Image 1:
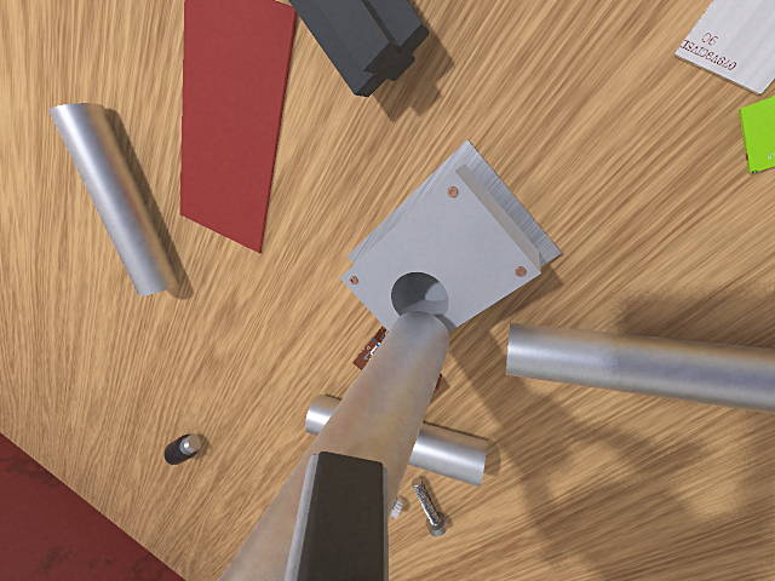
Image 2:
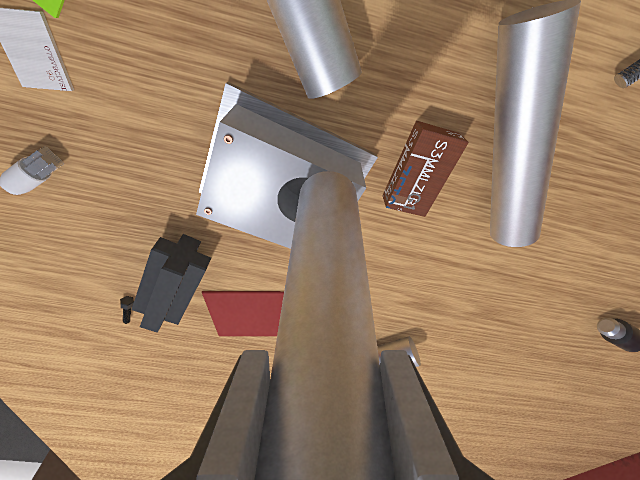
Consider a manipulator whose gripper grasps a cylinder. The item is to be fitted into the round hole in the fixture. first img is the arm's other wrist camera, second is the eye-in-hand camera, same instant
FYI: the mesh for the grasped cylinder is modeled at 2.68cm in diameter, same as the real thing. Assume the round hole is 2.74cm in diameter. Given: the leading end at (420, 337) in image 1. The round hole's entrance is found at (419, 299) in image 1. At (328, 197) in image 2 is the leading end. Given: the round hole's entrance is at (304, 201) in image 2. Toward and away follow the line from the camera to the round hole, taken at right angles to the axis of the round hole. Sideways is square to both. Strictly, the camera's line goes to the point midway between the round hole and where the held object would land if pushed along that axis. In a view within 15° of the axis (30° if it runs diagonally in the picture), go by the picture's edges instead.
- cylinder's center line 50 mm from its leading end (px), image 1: (382, 412)
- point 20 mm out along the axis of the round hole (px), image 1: (407, 320)
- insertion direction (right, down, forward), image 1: [0.33, -0.40, 0.86]
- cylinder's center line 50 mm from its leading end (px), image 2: (327, 274)
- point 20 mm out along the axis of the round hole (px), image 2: (301, 224)
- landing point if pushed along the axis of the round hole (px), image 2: (327, 187)
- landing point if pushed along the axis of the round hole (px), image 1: (425, 327)
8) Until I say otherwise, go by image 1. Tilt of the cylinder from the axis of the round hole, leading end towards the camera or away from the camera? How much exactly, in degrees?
away, 1°
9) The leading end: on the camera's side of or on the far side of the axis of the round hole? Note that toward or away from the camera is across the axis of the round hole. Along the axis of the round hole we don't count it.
far side
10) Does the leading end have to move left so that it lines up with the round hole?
yes
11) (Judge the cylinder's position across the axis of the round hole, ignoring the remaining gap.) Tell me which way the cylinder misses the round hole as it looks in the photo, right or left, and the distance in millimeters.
Right, 8.6 millimeters
